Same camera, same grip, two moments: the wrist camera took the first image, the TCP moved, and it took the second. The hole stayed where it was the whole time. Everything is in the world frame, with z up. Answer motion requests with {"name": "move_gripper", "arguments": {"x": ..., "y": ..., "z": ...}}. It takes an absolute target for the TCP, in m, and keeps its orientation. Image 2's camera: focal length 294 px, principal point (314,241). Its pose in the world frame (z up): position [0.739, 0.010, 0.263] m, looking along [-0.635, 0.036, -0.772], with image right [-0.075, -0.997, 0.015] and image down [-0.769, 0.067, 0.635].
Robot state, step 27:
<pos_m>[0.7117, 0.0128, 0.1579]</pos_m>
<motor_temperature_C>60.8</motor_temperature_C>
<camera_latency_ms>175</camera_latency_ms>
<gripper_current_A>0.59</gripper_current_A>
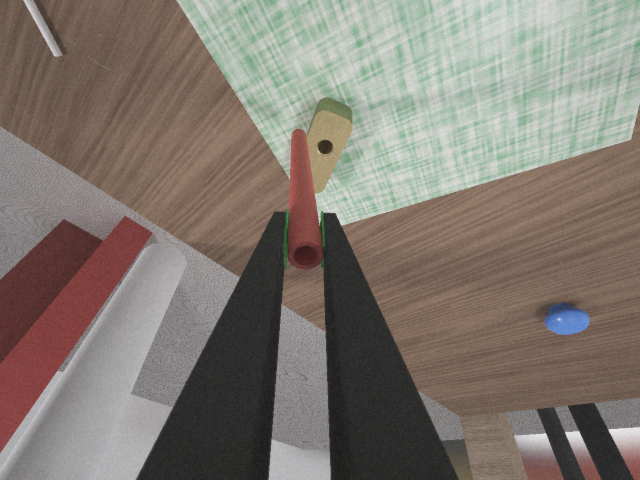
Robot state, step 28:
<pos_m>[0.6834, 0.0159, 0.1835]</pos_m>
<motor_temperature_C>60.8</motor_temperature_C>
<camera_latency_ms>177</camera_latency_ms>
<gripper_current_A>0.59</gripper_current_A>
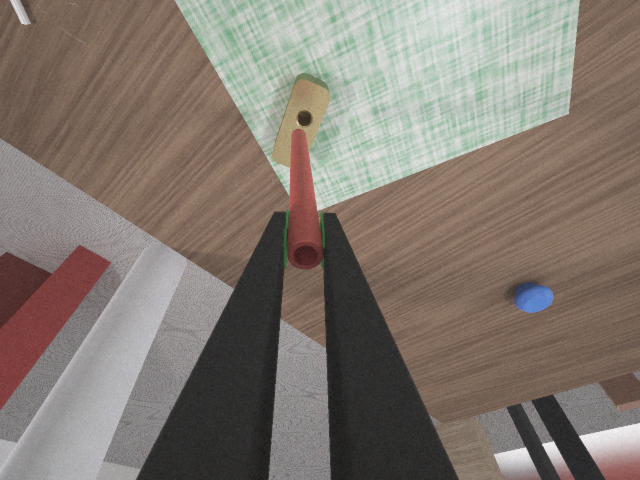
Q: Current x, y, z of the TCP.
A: [0.6834, 0.0159, 0.1835]

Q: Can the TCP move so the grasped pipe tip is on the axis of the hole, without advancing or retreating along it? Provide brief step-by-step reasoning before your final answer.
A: Now at [0.6834, 0.0159, 0.1835]
Move by [-0.0024, -0.0030, 0.0000]
x: 0.6834 - 0.0024 = 0.6810
y: 0.0159 - 0.0030 = 0.0129
z: 0.1835 + 0.0000 = 0.1835
So: {"name": "move_gripper", "arguments": {"x": 0.6810, "y": 0.0129, "z": 0.1835}}

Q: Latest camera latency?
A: 177 ms
